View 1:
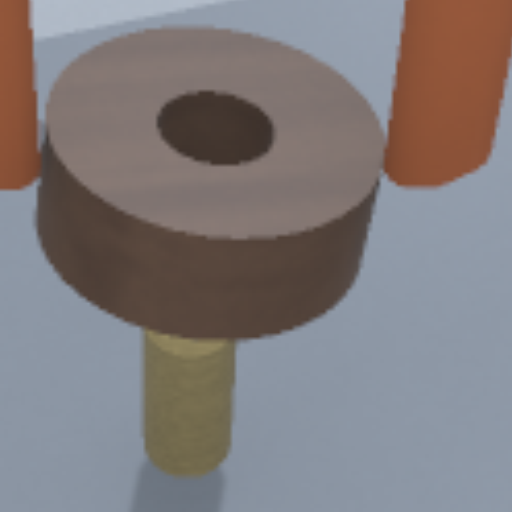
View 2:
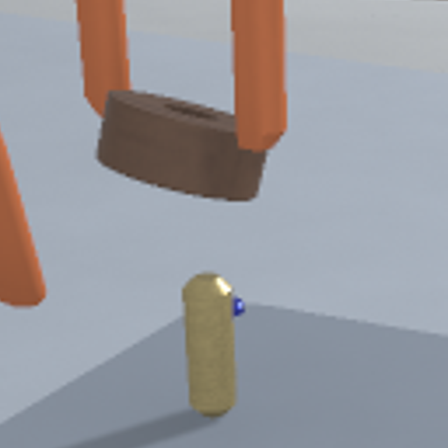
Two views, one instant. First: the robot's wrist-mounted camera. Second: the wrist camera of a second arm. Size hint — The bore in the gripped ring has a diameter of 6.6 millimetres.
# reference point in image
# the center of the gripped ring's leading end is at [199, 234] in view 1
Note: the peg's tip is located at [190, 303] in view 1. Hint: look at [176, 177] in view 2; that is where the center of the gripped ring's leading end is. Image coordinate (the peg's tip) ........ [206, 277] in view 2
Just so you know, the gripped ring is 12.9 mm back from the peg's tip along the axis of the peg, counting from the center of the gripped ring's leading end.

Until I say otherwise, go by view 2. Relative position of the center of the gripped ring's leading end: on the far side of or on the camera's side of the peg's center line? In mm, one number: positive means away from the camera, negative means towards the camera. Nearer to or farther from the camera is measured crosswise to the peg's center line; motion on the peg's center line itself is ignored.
-3
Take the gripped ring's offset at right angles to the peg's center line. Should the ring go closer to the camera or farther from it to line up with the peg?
Farther
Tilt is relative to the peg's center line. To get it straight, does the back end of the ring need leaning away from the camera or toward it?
Toward the camera
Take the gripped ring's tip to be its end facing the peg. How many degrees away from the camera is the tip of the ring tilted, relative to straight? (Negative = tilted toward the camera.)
-6°
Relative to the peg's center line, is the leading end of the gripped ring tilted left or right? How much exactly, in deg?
15° left
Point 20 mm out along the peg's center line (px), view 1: [195, 96]
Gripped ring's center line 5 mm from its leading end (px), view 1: [210, 163]
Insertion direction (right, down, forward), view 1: [0.01, 0.42, 0.91]
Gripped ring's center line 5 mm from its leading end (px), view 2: [186, 133]
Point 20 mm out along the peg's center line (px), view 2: [197, 107]
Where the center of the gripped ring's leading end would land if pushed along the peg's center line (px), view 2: [183, 286]
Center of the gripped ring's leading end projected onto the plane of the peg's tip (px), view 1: [195, 358]
